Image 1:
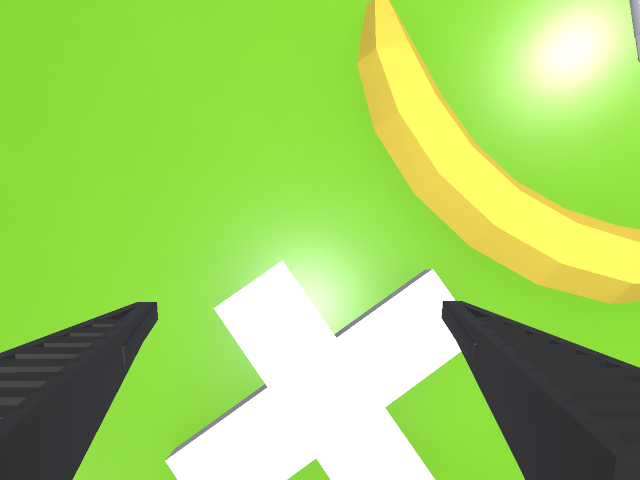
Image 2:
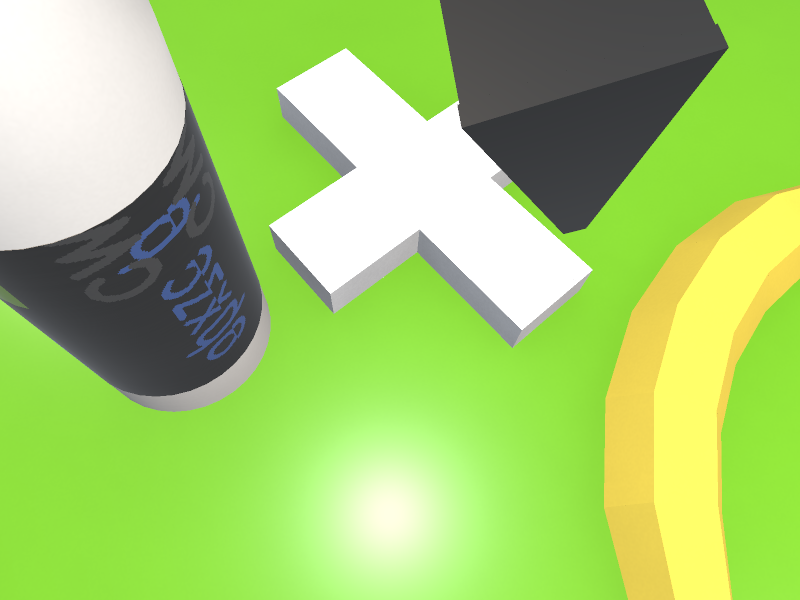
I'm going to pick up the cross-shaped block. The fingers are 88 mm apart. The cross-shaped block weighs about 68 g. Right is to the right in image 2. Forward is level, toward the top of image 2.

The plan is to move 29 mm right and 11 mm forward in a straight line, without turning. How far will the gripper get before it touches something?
All the way
